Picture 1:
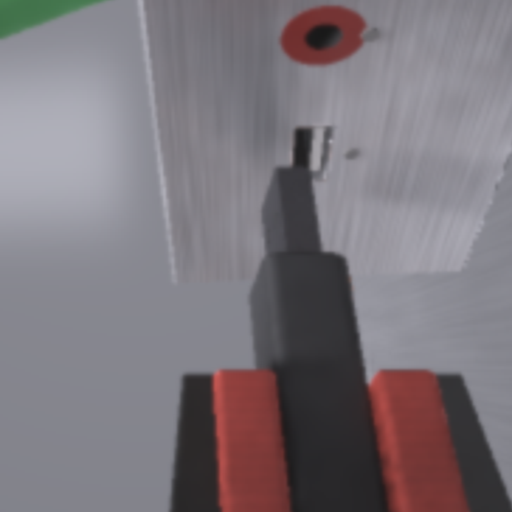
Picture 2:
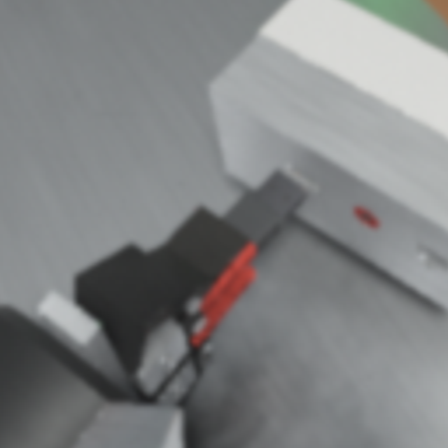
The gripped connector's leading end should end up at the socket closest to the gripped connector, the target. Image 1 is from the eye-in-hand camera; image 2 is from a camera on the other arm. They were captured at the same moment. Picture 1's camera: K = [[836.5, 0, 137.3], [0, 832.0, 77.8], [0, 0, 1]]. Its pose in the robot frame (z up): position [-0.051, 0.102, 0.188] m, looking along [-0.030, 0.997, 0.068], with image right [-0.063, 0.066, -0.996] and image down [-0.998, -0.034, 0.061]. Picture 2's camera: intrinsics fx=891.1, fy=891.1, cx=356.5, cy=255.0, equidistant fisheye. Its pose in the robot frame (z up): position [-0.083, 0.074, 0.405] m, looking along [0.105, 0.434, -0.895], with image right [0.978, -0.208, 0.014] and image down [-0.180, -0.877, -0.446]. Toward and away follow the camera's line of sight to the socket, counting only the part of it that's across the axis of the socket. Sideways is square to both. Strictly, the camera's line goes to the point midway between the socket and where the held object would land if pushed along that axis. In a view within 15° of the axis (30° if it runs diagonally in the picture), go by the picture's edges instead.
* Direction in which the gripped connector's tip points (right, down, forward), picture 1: [-0.01, -0.80, 0.60]
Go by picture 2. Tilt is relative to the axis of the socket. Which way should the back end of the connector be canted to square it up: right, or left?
It should be canted right.
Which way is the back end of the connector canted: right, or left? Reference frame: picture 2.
It's canted left.
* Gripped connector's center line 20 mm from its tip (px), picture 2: (247,228)
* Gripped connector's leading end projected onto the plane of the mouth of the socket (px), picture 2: (302,172)
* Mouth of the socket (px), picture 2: (304,180)
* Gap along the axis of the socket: 4.8 mm
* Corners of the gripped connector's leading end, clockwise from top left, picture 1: (274,165), (310,165), (293,210), (260,209)
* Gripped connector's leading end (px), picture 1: (284,188)
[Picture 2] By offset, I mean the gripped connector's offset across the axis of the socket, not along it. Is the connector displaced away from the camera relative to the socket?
No
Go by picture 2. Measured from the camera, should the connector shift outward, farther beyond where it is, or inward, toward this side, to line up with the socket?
Outward
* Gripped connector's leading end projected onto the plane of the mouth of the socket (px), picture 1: (280,158)
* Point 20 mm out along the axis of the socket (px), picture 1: (334,291)
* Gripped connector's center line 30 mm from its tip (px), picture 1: (314,428)
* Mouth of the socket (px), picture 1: (311,154)
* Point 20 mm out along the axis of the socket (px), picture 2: (264,227)
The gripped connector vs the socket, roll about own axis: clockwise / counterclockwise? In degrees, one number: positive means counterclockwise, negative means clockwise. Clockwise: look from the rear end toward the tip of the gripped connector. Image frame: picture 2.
-7
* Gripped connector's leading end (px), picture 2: (292,183)
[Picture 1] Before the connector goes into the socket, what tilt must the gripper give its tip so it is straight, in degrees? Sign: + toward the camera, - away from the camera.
-5°
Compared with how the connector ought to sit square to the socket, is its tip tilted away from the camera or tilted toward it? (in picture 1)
Toward it
